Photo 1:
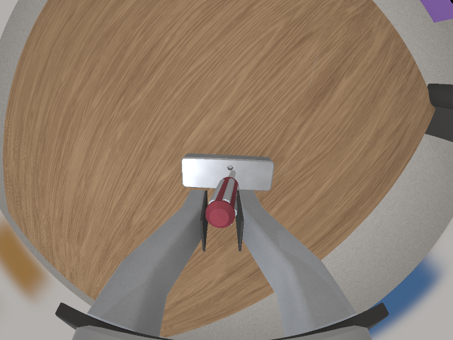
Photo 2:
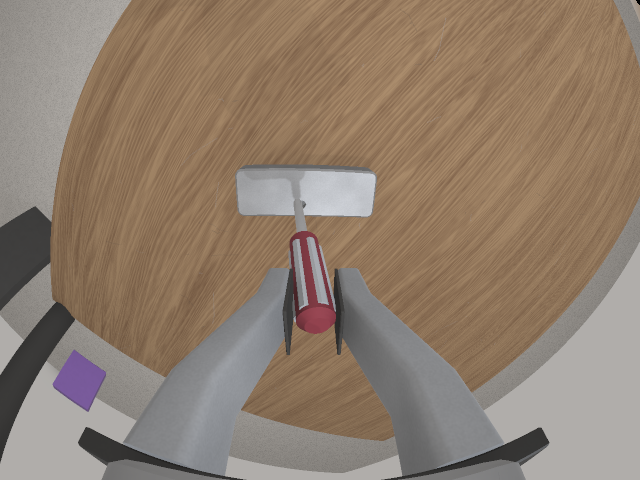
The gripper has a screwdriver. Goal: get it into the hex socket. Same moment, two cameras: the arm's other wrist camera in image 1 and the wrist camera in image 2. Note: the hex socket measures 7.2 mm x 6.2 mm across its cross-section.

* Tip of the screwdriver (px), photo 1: [233, 172]
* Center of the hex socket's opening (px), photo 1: [230, 167]
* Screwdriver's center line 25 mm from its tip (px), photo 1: [231, 177]
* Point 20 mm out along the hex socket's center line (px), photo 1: [230, 173]
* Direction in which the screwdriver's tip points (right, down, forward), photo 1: [0.12, -0.22, 0.97]
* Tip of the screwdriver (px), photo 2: [297, 202]
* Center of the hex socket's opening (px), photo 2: [301, 204]
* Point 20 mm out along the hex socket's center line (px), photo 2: [301, 213]
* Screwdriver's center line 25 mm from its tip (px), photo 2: [299, 217]
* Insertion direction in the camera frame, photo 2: [-0.05, -0.47, 0.88]
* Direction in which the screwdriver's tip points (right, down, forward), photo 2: [-0.13, -0.57, 0.81]
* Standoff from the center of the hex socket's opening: 6 mm
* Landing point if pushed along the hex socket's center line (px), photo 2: [297, 199]
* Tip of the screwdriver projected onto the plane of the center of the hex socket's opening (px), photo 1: [232, 170]
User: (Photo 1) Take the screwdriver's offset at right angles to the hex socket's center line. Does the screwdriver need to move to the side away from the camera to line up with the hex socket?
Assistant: No
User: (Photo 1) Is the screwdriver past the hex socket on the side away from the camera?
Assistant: Yes
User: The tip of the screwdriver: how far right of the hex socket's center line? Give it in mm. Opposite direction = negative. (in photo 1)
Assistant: 3
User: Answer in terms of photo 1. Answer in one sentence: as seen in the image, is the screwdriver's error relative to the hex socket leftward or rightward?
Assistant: Its error is rightward.
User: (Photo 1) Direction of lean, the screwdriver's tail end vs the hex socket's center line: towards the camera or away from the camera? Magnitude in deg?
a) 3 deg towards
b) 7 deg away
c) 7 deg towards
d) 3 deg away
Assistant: c
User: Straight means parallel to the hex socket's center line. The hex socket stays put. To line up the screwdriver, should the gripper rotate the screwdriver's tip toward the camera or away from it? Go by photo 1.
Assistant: Rotate the tip 7° toward the camera.
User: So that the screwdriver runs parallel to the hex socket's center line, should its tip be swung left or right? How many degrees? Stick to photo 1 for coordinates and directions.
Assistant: 4 deg left
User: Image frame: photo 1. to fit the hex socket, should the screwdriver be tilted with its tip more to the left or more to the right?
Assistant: left
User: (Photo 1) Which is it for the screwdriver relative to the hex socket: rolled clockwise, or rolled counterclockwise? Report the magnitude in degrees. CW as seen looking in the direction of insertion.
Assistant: Unclear from this view: probably between 4 deg clockwise and 26 deg counterclockwise. A closer look or another angle would help.
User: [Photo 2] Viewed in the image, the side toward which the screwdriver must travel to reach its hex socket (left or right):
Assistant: Right
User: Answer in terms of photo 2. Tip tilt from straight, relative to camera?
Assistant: 7° toward the camera.
